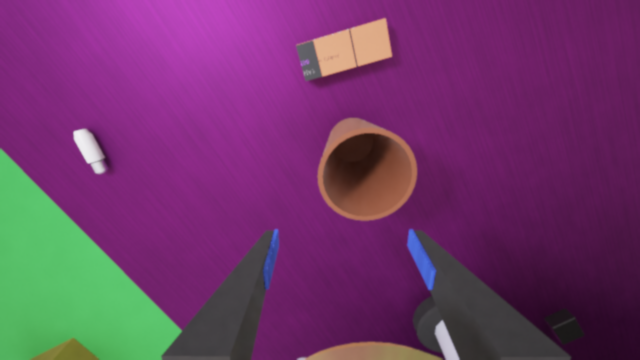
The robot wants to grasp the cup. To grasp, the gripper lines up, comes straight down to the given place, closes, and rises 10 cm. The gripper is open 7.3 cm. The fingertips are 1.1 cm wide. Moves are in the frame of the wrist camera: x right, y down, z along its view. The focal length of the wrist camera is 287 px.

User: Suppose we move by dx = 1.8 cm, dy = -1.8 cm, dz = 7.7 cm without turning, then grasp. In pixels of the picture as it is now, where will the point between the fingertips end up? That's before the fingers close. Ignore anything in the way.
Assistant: [357, 197]

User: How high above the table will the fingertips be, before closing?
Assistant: 7.9 cm

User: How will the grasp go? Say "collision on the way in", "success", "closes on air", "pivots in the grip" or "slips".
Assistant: slips

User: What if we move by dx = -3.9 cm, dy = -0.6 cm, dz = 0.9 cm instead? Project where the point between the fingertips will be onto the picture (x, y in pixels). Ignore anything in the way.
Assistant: [277, 224]

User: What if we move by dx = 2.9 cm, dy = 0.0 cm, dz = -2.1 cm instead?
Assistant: [405, 245]

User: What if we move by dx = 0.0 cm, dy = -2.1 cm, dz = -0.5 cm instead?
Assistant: [344, 200]

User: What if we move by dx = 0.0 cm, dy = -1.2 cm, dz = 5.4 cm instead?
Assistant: [337, 206]
